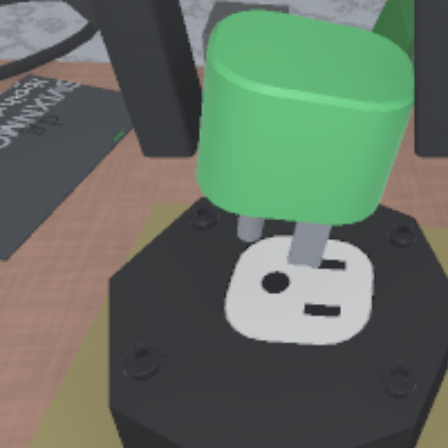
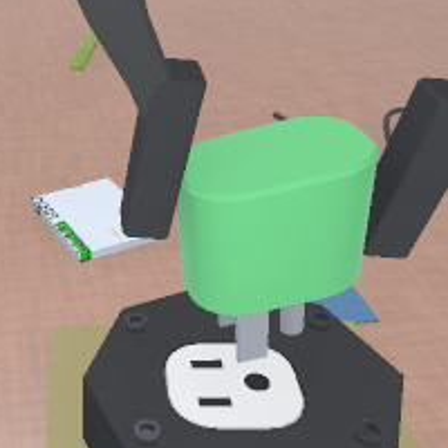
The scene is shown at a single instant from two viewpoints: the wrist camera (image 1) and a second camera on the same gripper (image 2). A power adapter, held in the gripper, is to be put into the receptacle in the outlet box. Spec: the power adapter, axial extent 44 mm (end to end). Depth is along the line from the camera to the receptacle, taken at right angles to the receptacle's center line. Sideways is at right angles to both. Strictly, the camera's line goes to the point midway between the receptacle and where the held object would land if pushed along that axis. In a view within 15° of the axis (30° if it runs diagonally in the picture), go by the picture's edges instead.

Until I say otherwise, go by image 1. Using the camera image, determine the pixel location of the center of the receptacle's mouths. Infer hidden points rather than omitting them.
[302, 284]
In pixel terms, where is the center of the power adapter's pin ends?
[278, 237]
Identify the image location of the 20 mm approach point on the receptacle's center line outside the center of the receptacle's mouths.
[303, 219]
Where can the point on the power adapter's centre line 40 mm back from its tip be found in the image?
[314, 74]
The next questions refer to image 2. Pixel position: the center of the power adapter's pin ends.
[264, 335]
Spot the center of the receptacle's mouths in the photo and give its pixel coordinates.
[232, 382]
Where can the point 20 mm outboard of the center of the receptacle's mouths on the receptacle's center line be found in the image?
[246, 318]
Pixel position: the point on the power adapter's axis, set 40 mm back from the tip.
[270, 173]
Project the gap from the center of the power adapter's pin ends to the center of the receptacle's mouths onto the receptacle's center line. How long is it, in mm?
15 mm
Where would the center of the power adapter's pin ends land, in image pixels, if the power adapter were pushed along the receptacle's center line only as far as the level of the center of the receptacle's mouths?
[252, 380]
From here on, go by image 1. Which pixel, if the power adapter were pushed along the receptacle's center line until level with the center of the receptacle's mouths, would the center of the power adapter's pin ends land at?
[279, 283]
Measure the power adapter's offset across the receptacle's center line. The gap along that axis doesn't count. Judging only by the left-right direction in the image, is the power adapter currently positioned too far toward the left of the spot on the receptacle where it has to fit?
Yes
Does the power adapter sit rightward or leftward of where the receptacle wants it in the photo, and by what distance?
Leftward, 5 mm
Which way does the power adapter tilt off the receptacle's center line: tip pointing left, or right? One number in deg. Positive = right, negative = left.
-9
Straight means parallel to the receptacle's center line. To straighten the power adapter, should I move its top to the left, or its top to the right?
Top to the left
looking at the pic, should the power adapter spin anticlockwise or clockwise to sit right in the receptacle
clockwise
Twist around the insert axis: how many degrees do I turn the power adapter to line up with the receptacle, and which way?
8°, clockwise
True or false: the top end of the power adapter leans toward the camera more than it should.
True
